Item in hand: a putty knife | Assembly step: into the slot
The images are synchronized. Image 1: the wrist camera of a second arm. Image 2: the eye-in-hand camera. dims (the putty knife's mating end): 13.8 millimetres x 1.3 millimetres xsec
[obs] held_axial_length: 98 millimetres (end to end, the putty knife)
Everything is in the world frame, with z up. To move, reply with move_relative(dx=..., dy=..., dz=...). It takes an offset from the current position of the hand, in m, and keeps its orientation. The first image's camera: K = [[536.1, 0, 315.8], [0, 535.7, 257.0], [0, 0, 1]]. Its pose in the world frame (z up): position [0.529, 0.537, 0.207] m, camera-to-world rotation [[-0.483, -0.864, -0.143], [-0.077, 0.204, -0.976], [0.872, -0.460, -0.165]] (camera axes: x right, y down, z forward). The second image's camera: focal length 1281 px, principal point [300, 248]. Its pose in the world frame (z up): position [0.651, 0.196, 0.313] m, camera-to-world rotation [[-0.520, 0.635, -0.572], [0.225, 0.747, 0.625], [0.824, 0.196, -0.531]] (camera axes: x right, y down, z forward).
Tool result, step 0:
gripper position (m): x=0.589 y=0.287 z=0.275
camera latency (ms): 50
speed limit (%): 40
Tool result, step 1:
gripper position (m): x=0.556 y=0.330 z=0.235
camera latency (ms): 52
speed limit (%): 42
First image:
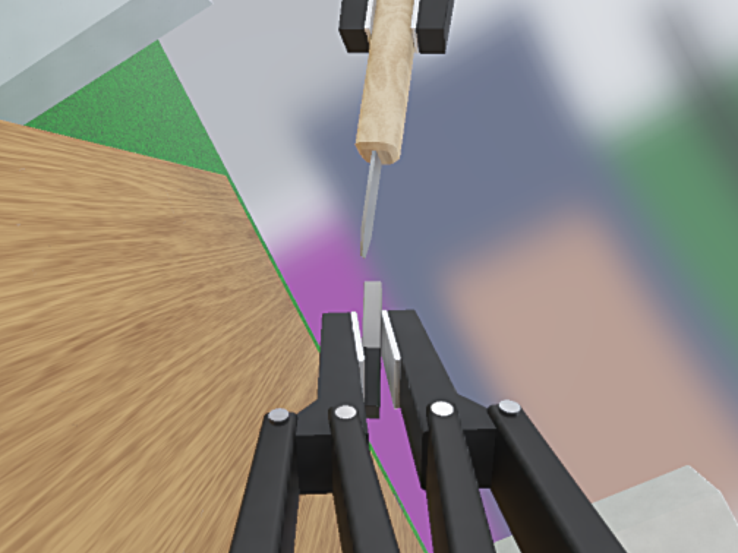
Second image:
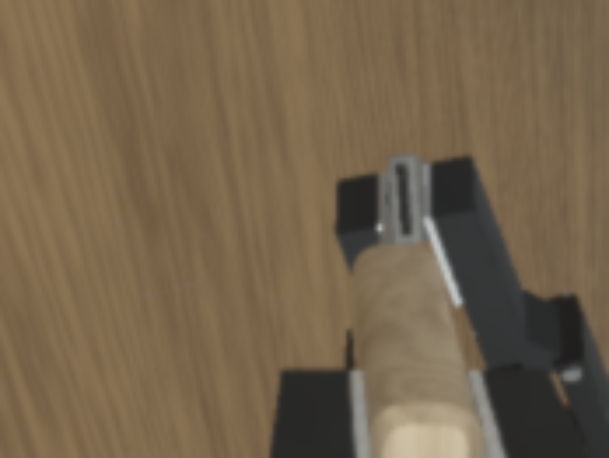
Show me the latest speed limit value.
42%

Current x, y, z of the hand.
x=0.556 y=0.330 z=0.235

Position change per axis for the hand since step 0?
x=-0.033 y=0.043 z=-0.040

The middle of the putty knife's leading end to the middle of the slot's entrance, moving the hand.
move_relative(dx=-0.012, dy=0.004, dz=-0.002)
